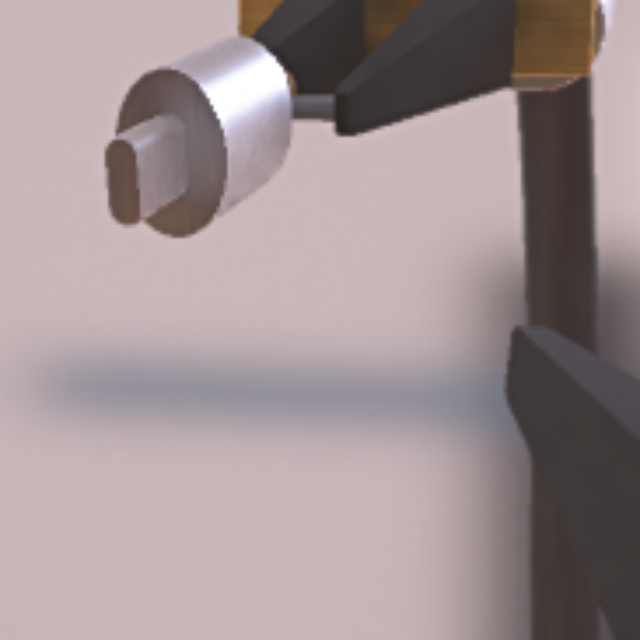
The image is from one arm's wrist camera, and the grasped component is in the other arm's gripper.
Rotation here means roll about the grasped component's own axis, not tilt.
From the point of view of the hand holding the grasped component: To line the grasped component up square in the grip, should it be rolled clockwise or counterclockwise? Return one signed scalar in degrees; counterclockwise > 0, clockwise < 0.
0
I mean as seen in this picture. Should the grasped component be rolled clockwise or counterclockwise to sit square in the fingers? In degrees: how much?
0°
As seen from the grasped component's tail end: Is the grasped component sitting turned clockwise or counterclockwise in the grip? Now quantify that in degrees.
0°
